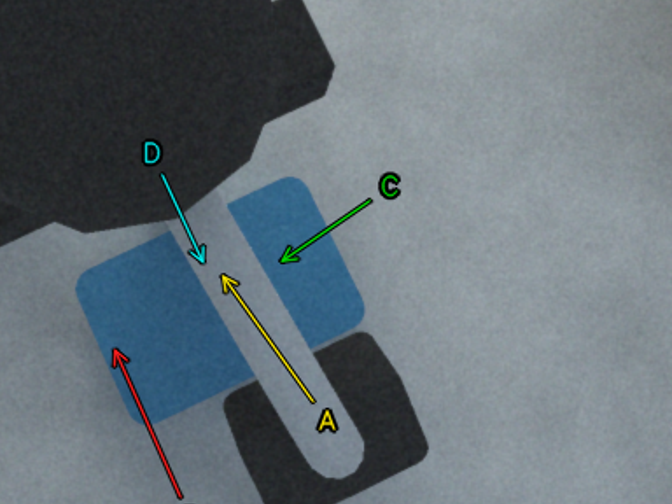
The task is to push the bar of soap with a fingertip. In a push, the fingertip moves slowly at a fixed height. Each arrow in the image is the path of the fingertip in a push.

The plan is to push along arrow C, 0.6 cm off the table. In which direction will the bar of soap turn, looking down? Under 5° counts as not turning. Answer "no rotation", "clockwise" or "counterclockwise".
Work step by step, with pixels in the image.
The push goes from [369, 200] to [282, 261].
In the image, it goes mostly left.
The center of mass is at [220, 300].
The push's line passes through the center of mass.
Pushing left, through the center of mass, slides it with almost no turn.
Answer: no rotation
